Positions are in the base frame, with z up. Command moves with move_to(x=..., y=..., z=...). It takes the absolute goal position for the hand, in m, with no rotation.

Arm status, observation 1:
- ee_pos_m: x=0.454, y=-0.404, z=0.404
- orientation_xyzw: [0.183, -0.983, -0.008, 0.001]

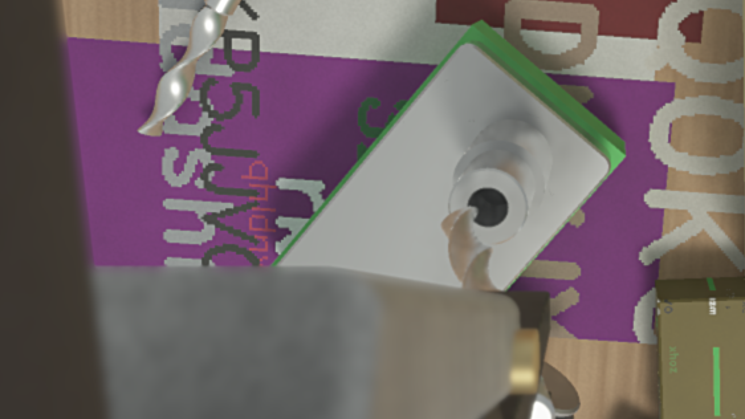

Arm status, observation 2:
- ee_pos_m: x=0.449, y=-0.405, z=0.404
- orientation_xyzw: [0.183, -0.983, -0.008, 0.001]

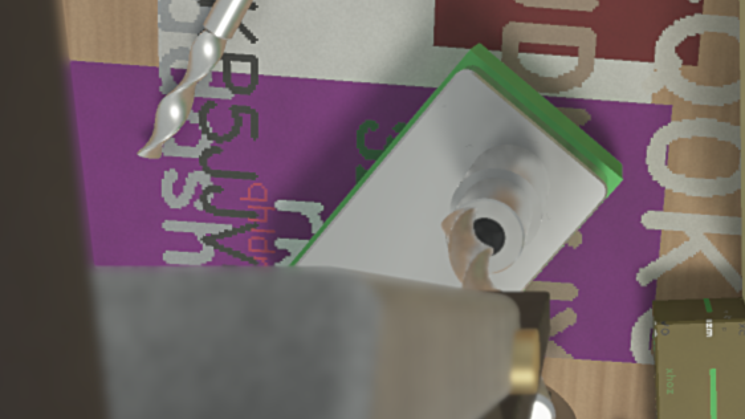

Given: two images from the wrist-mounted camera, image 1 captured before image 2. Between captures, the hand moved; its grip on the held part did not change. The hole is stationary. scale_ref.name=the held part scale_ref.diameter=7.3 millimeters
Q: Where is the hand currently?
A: x=0.449, y=-0.405, z=0.404
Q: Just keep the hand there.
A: move_to(x=0.449, y=-0.405, z=0.404)
